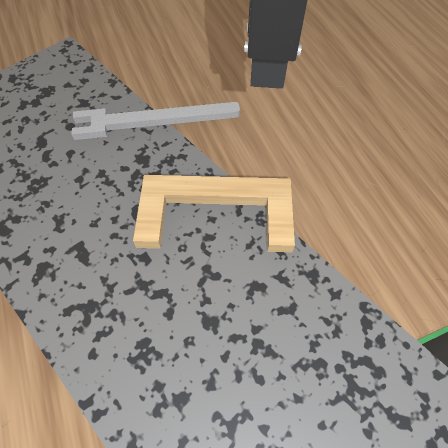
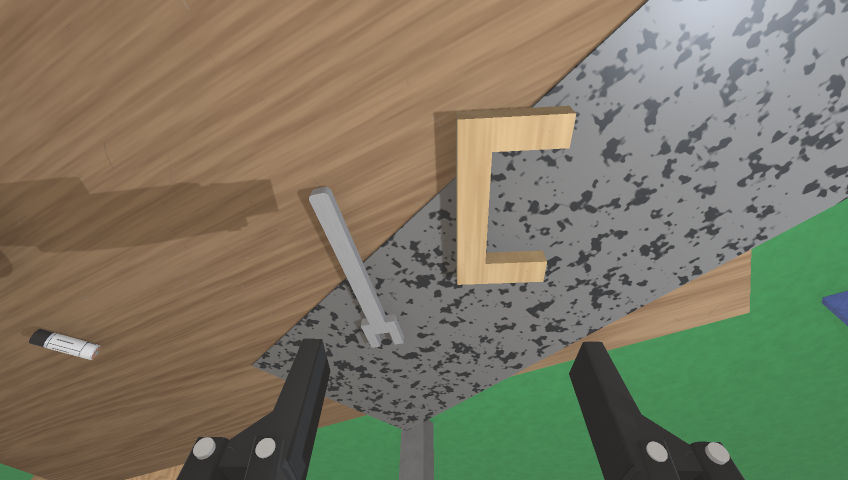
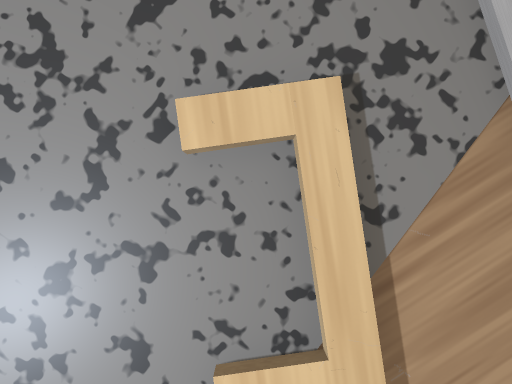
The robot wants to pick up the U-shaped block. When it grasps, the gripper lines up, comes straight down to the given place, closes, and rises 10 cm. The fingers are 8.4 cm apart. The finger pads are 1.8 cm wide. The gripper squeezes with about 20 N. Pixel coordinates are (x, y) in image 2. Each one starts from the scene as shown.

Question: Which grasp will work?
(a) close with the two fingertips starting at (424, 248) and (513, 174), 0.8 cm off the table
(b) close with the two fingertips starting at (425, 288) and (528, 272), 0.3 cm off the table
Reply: (a)

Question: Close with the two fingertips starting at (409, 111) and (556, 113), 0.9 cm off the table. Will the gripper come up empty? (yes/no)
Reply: yes

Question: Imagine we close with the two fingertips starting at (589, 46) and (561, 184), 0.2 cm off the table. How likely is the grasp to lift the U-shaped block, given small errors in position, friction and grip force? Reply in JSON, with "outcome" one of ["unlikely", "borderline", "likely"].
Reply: {"outcome": "likely"}

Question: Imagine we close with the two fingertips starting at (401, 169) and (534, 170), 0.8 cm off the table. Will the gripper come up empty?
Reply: No

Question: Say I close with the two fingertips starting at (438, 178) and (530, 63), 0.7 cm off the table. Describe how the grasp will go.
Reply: It slips out as the fingers close.

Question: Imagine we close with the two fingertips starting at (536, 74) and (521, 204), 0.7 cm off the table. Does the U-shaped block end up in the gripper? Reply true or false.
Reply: true

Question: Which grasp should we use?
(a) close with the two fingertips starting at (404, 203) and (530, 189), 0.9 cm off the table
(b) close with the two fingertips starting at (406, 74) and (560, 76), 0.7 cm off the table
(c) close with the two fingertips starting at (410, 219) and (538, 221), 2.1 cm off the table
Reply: (a)
